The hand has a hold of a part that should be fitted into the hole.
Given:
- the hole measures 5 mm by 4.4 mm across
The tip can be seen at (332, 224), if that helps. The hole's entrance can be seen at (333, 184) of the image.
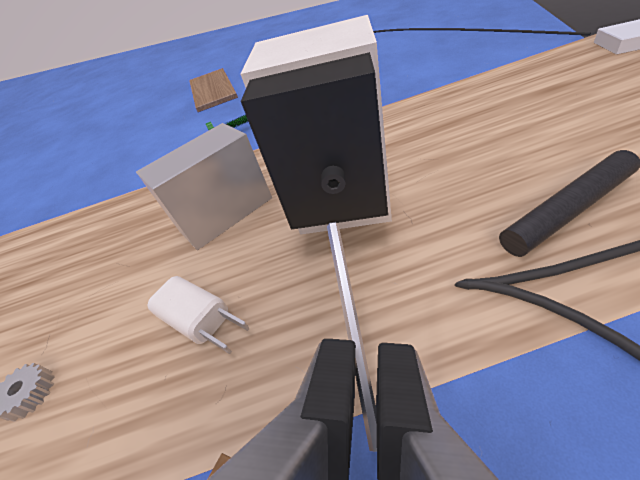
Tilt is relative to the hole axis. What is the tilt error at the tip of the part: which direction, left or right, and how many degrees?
Left, 9°

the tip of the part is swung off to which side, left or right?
left

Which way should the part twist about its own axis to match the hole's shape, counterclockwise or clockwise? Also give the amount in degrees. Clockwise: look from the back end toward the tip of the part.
Unclear from this view: somewhere between 1° counterclockwise and 29° counterclockwise. I'd look again from closer, or from another side.

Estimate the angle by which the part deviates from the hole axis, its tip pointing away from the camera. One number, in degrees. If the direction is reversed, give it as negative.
-20

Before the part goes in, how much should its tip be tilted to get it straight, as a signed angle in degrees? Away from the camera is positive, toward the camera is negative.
+20°

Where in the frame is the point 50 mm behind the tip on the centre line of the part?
(360, 366)

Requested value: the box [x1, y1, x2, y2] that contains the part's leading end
[327, 222, 337, 227]

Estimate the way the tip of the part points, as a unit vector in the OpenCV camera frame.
[-0.16, -0.90, 0.40]

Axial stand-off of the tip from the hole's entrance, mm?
24 mm

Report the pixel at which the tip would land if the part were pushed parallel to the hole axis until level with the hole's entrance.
(332, 185)

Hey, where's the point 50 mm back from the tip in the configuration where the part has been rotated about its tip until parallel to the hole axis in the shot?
(334, 353)
